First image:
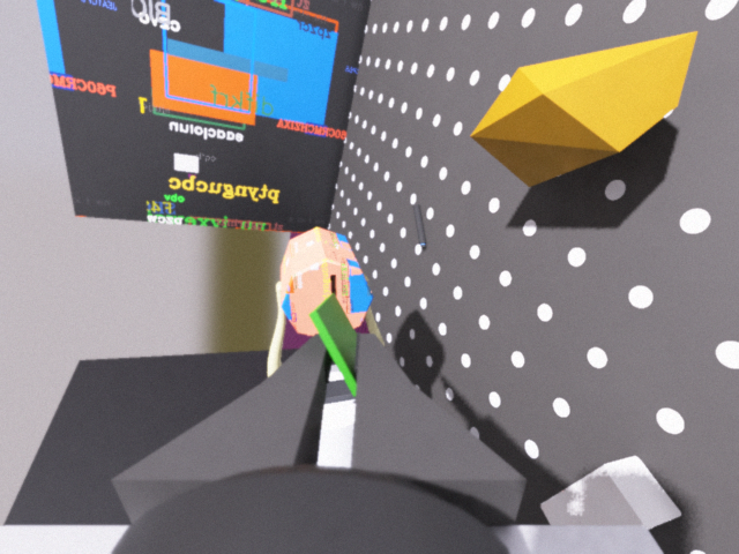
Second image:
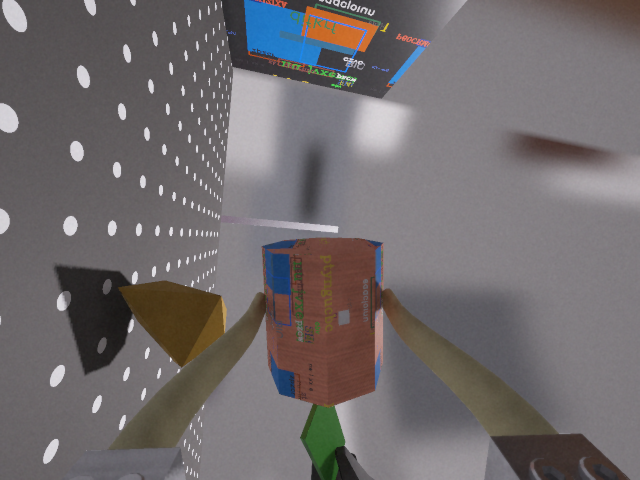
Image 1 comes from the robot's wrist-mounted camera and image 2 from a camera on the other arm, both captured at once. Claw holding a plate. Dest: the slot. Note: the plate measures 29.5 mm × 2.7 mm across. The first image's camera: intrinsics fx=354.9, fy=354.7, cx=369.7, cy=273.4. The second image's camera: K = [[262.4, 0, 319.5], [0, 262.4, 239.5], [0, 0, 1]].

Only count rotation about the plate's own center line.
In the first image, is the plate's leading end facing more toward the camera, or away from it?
away
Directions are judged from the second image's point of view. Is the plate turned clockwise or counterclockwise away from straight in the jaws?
clockwise
